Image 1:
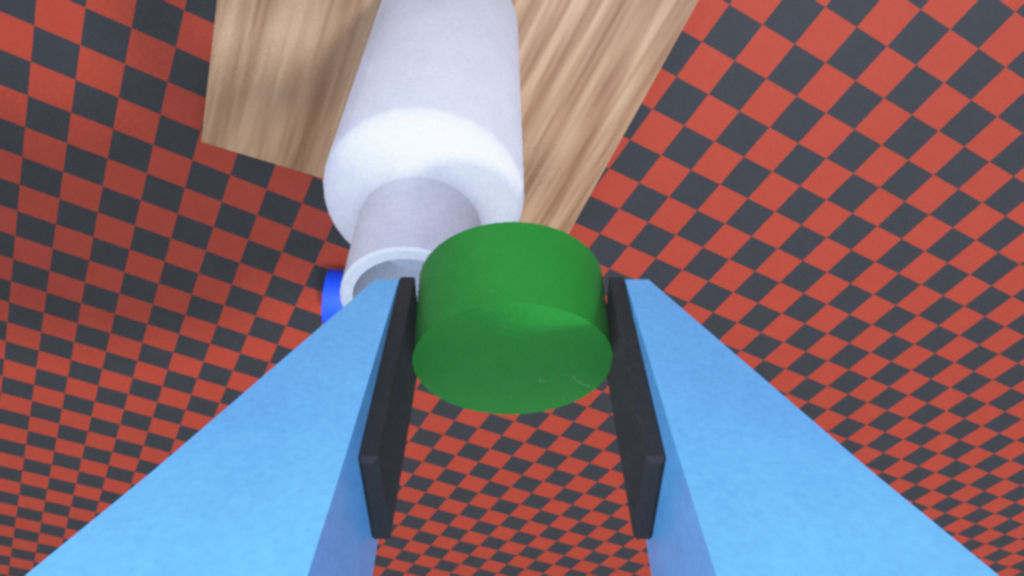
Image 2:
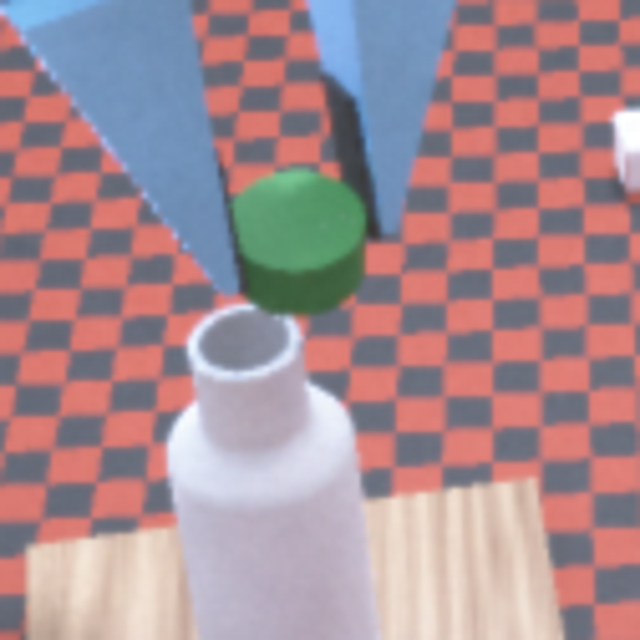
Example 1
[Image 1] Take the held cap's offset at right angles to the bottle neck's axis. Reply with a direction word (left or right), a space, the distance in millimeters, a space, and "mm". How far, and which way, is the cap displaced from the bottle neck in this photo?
right 14 mm
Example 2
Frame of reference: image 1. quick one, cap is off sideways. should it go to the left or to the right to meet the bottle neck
to the left
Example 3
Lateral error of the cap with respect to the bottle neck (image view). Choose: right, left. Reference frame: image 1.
Right
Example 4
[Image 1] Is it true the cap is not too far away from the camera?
Yes
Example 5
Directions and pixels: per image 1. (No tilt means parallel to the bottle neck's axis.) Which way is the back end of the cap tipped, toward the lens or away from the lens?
Away from the lens
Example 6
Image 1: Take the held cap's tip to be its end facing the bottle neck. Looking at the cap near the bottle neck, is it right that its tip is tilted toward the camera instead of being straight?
Yes
